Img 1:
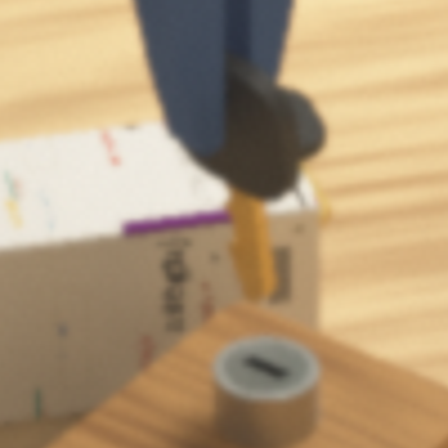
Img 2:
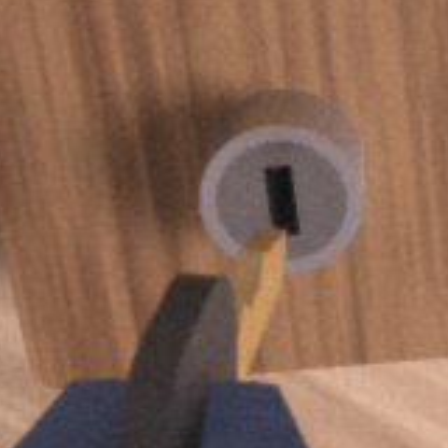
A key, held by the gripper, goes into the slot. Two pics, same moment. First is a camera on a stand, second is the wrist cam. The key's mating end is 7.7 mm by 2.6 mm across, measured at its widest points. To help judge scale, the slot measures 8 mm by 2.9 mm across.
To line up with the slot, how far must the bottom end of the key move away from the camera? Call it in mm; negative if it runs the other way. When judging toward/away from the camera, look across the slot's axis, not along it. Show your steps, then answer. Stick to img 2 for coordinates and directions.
Img 2: tip at (272, 239), slot at (281, 201)
Img 1: tip at (254, 296), slot at (266, 367)
Let g be the gap along the axis, d the offset away from img 2's camera, and s the offset to the right in img 2
s ≈ -0.5 mm
In img 2 it looks 3.7 mm out along the axis: 0.43 g + 0.9 d = 3.7
In img 1 it looks 11.2 mm out along the axis: 0.81 g - 0.44 d + 0.39 s = 11.2
Solving: g = 12.9 mm, d = -2.1 mm
So: 2.1

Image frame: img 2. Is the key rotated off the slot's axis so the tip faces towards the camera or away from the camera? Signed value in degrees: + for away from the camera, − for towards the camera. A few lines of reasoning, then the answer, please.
Tip at (272, 239)
30 mm back along its center line: (201, 405)
If it were straight, that would be at (254, 401)
The difference has a component of 11.6 px away from the camera
At about 10.43 px/mm, that's 11.6 / 10.43 = 1.1 mm
Its rear end leans asin(1.1 / 30) = 2° that way, so its tip points towards the camera
So: -2

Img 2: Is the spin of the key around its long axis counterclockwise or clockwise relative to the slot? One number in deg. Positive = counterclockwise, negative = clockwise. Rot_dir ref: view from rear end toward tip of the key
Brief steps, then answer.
Across its tip, its midline runs from (259, 237) to (285, 240)
Matched to the slot, that would run from (259, 239) to (285, 238)
So it's rolled about 7° clockwise
So: -7

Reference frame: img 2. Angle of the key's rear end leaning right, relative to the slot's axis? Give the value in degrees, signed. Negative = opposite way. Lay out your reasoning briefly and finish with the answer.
Tip at (272, 239)
30 mm back along its center line: (201, 405)
If it were straight, that would be at (254, 401)
The difference has a component of 53.2 px left
At about 12.23 px/mm, that's 53.2 / 12.23 = 4.3 mm
Its rear end leans asin(4.3 / 30) = 8° that way, so its tip points right
So: -8
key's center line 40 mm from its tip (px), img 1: (230, 102)
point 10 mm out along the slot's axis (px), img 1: (265, 316)
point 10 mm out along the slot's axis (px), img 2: (277, 244)
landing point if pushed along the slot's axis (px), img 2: (278, 183)
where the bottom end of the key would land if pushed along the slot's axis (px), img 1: (255, 363)

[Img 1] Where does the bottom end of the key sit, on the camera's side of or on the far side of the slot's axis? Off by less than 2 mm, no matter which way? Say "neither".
neither
